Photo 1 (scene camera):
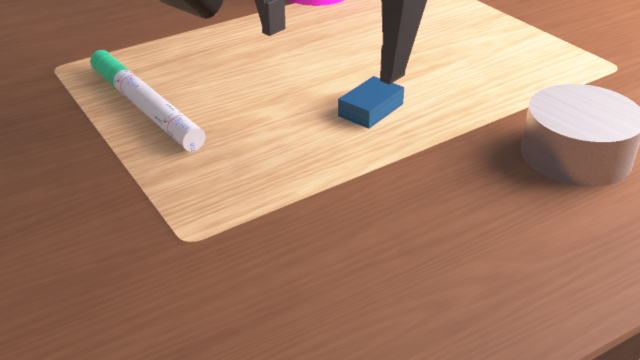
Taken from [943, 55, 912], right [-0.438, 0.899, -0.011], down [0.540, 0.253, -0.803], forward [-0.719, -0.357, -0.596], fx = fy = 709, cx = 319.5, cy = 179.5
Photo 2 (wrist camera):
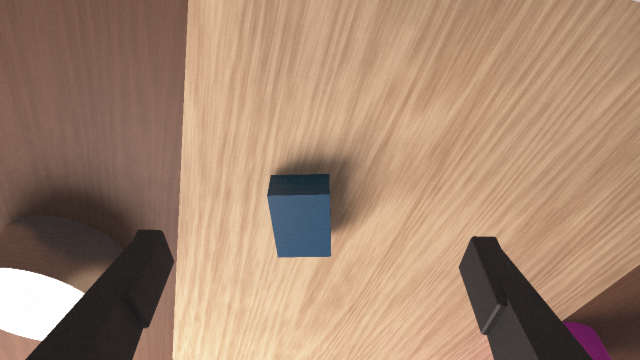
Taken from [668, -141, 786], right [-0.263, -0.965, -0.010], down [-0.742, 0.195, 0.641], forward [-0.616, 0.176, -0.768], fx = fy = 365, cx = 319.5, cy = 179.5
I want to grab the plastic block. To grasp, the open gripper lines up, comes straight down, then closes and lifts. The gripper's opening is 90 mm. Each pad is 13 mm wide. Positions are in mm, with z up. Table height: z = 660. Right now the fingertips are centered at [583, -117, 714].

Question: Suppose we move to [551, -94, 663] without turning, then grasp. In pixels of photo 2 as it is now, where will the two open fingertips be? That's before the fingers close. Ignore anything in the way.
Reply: [195, 214] and [384, 218]

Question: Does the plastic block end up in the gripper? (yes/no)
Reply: yes
